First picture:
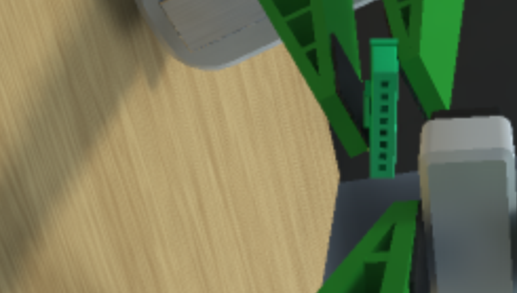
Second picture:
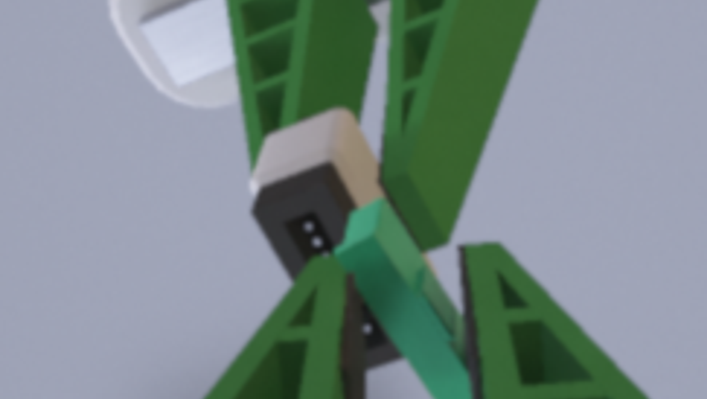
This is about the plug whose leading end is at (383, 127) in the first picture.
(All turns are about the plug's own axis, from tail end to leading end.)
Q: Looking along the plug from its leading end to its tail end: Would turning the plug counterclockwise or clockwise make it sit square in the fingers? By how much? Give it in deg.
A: counterclockwise, 27°
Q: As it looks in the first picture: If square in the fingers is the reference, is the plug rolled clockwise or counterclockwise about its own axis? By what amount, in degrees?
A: clockwise, 27°
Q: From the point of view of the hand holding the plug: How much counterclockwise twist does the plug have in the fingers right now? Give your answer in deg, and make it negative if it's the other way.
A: 27
